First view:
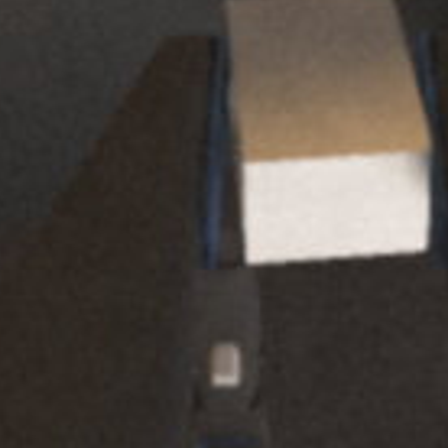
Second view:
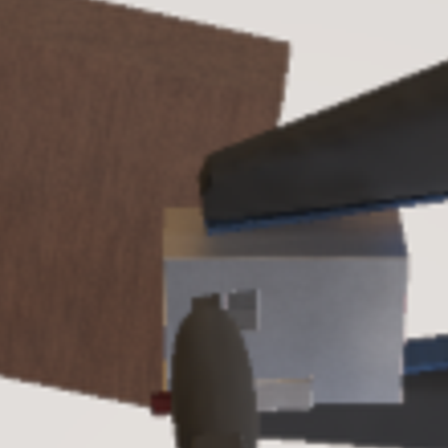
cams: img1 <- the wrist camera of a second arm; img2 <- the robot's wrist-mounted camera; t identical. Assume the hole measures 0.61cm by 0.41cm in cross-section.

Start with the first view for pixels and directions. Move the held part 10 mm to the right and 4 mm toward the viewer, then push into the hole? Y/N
No. Tilt the held part's rear end 2° away from the viewer, pivoting on its tip. Twist it 3° clockwise, as seen from its rear end. Then make that move, and push it straight in.
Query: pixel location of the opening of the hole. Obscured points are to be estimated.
[289, 140]
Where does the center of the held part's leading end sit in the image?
[220, 222]
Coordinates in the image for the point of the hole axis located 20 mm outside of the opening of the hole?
[289, 249]
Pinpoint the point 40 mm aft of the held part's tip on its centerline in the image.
[228, 413]
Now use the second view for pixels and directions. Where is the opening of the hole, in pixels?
[241, 310]
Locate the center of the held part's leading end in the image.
[206, 312]
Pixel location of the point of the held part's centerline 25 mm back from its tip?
[214, 418]
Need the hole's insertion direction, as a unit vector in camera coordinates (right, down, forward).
[-0.02, -0.58, 0.81]
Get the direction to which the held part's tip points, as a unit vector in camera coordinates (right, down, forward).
[-0.05, -0.58, 0.81]
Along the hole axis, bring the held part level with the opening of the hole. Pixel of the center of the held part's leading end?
[206, 246]
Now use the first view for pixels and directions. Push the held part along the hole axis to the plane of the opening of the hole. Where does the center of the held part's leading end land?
[216, 122]
